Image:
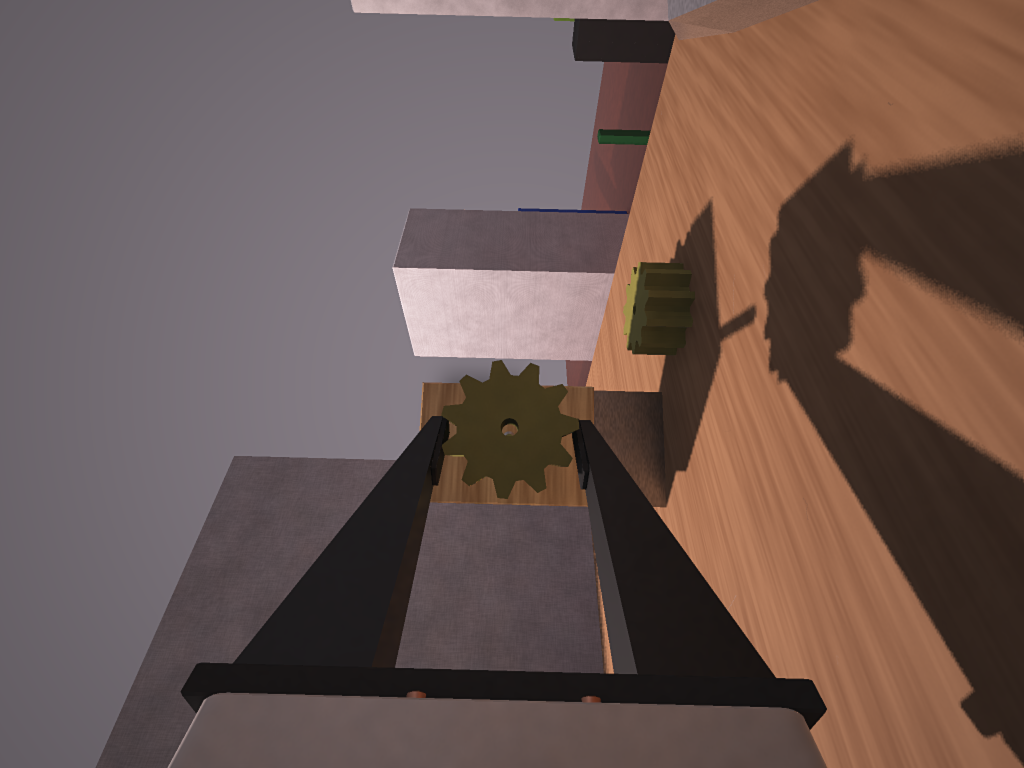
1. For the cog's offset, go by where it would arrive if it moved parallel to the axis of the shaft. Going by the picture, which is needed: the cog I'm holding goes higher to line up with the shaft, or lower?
lower
